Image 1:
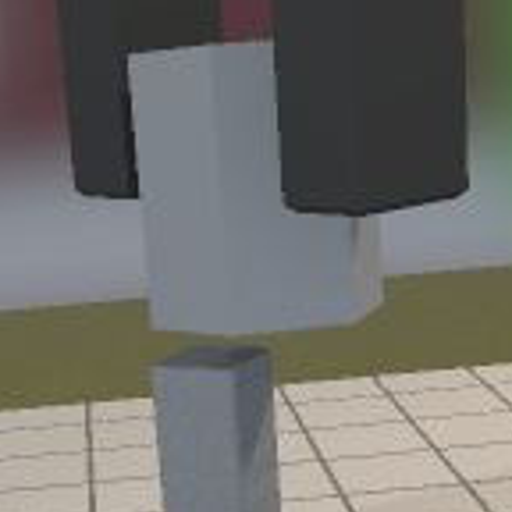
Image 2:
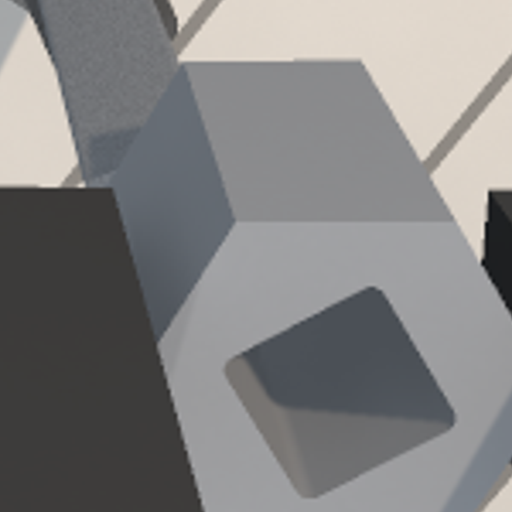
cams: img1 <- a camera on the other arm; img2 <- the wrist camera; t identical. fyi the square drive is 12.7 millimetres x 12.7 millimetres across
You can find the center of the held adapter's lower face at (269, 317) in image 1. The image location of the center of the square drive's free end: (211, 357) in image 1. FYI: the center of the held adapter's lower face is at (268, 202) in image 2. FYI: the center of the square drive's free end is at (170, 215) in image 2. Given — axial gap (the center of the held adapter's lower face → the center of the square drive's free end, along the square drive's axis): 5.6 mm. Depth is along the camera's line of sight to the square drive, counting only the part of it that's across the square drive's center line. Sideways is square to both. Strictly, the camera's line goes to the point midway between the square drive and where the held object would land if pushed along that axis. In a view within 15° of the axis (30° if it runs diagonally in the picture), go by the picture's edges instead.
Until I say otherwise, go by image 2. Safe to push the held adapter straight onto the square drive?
No. Swing the held adapter's back end 3° farther from the camera, pivoting on its leading end. Turn it 8° clockwise, as seen from its back end. Shift the held adapter 9 mm left and 1 mm farther from the camera. Then push it straight on.
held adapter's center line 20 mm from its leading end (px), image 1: (258, 164)
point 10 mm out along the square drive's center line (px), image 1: (205, 284)
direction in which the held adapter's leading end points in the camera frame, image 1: [0.08, 0.97, 0.22]
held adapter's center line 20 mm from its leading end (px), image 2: (305, 302)
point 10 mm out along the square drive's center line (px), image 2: (187, 265)
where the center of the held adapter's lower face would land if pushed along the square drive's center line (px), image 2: (256, 176)
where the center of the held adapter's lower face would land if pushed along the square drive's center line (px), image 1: (272, 358)

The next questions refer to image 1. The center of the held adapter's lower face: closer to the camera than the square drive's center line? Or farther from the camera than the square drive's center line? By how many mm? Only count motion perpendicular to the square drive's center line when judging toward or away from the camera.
3 mm closer

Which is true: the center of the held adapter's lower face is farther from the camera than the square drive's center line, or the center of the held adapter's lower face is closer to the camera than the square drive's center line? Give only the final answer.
closer
